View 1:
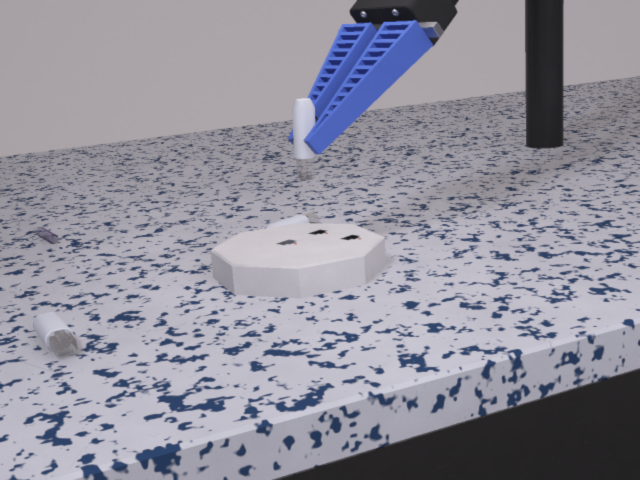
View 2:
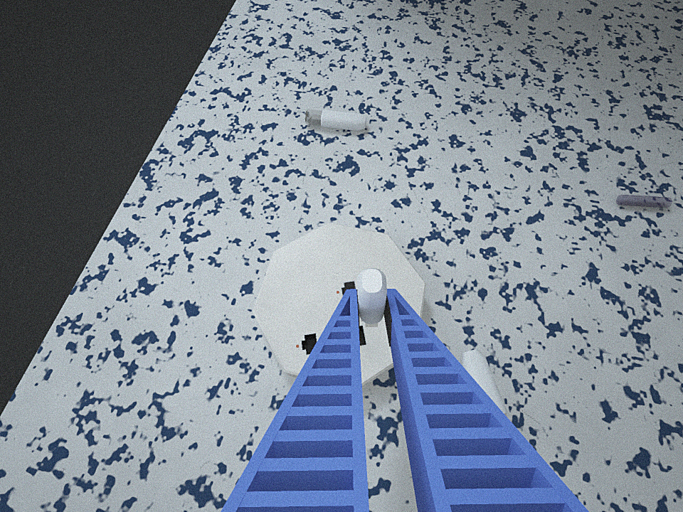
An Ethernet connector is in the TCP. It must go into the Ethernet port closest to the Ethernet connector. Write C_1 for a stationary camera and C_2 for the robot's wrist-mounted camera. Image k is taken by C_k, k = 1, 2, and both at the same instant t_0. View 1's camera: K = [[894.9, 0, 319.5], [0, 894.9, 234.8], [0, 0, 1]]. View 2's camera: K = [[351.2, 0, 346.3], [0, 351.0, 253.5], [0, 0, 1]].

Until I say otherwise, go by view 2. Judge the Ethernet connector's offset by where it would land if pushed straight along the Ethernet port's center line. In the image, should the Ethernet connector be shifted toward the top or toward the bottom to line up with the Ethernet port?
Toward the bottom

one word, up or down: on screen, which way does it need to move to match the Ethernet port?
down

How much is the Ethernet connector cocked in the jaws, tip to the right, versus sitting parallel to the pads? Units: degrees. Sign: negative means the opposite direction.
2

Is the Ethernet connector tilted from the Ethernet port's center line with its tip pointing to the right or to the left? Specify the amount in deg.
right, 2°

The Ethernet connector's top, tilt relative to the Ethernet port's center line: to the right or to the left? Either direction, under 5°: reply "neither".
neither

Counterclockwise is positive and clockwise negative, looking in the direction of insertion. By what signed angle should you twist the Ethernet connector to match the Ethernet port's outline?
+9°

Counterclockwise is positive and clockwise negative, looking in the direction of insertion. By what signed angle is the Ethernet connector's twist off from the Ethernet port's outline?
-9°

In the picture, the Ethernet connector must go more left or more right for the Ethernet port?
More left

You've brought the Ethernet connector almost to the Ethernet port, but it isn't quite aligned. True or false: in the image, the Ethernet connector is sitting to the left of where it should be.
False
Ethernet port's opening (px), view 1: (317, 232)
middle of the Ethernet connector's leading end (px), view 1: (306, 178)
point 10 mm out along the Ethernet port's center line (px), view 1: (316, 218)
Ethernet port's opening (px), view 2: (358, 335)
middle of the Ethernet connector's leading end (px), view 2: (371, 316)
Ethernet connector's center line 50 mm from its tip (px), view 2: (371, 285)
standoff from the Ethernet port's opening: 3.82 cm
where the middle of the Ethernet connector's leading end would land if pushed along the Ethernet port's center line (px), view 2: (368, 332)
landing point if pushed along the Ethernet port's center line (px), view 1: (310, 231)

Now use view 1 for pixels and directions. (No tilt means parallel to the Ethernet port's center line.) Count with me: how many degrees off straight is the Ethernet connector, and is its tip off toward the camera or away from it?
2 degrees, away from the camera.

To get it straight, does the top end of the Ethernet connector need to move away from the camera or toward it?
Away
